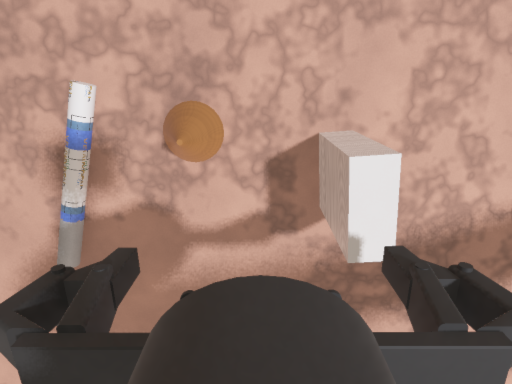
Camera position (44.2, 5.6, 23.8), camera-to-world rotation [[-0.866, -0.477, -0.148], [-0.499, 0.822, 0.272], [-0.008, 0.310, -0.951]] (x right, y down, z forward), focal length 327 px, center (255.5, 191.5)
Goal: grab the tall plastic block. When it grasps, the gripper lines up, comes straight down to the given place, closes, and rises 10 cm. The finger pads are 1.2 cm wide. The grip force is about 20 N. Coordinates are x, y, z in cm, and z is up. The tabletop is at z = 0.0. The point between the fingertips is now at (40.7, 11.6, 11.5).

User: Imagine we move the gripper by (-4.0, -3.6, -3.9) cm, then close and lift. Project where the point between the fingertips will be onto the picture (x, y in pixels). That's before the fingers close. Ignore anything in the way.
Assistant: (361, 204)

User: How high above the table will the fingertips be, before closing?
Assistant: 7.7 cm

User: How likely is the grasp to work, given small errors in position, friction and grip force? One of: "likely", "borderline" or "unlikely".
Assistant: likely
